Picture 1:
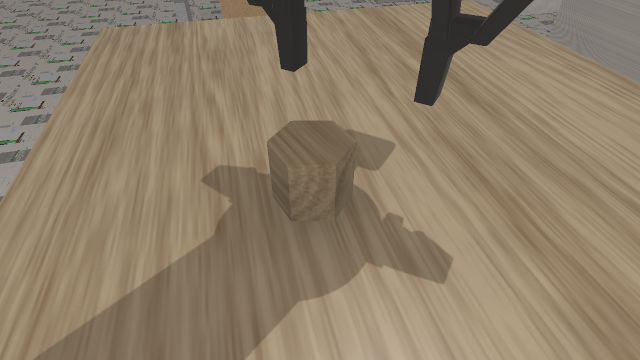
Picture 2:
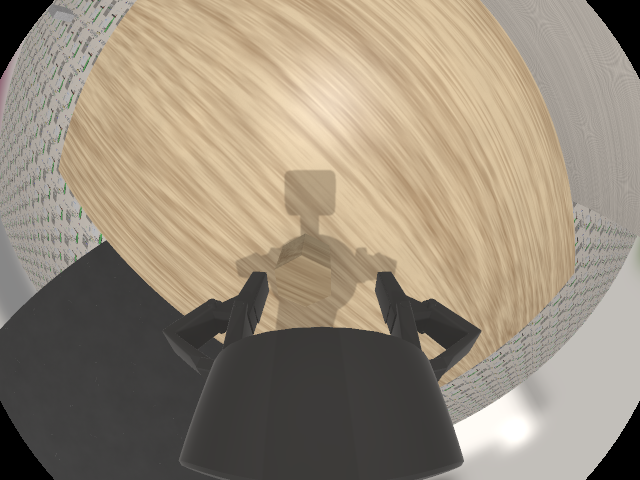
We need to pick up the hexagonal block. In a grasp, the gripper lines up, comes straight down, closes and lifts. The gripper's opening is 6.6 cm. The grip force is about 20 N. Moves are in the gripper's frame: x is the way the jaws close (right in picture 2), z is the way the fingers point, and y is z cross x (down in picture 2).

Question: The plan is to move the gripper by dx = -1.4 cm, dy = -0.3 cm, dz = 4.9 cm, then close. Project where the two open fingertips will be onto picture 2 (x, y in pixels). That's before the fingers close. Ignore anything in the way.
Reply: [263, 243] and [345, 242]

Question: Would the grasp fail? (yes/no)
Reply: yes

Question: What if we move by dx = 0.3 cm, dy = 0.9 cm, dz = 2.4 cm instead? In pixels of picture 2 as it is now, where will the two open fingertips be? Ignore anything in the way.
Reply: [280, 273] and [371, 273]

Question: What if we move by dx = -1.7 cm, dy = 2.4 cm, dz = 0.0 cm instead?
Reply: [248, 309] and [346, 311]

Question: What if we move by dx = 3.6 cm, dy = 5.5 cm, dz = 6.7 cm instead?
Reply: [324, 288] and [389, 286]

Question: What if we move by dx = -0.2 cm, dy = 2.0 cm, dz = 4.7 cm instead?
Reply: [279, 268] and [358, 269]
